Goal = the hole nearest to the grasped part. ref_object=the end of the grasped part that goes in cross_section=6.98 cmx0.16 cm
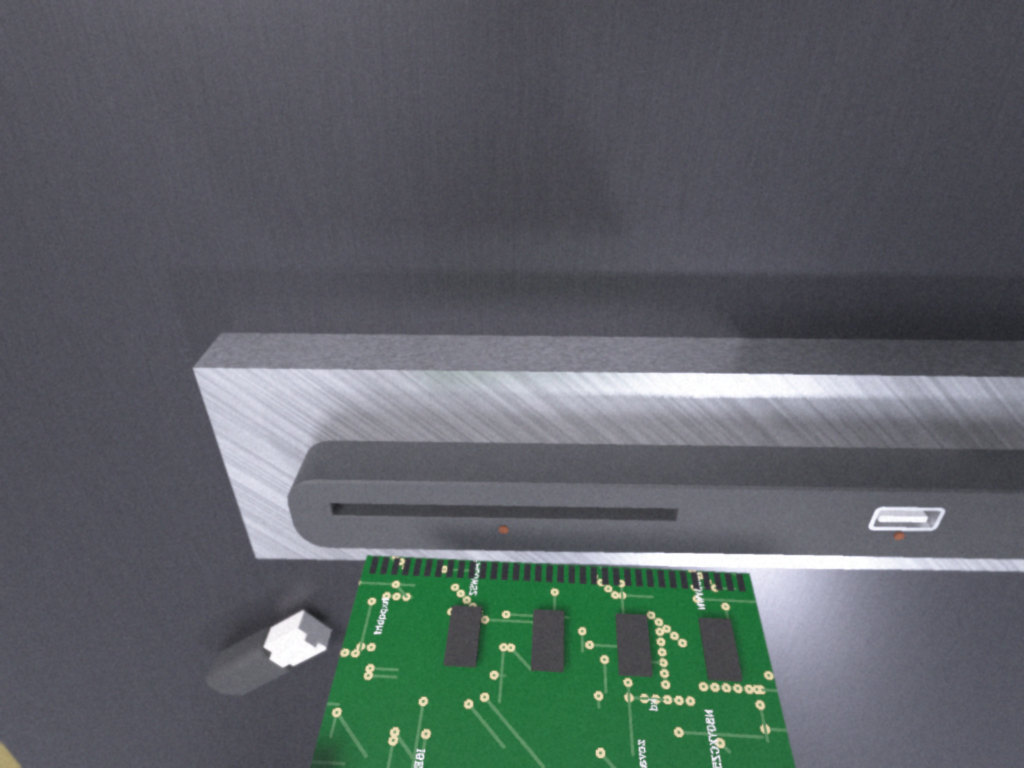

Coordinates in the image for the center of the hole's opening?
(503, 512)

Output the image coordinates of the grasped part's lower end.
(555, 565)

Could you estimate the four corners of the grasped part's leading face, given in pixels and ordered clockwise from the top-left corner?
(374, 554), (741, 571), (739, 576), (375, 559)

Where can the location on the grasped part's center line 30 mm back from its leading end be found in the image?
(552, 738)

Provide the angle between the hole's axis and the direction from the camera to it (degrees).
45 degrees

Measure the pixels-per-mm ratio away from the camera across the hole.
3.5

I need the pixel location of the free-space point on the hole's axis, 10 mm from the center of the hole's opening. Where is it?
(501, 549)

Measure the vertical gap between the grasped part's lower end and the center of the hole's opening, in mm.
16.6 mm

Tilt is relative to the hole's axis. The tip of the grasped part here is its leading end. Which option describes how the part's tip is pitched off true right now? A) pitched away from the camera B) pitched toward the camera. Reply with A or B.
B

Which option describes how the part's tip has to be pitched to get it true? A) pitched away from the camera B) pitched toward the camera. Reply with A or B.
A

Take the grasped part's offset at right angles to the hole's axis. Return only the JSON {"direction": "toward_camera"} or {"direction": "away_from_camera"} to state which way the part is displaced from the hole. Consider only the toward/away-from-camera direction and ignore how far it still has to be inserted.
{"direction": "toward_camera"}

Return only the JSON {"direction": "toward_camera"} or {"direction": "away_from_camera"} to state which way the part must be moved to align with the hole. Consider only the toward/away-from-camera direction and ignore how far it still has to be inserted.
{"direction": "away_from_camera"}

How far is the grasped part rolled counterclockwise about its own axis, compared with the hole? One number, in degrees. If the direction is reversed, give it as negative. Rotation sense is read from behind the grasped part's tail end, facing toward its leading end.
0

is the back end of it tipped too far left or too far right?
left

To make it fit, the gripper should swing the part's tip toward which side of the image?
Left

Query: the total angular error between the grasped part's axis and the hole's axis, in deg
8 degrees
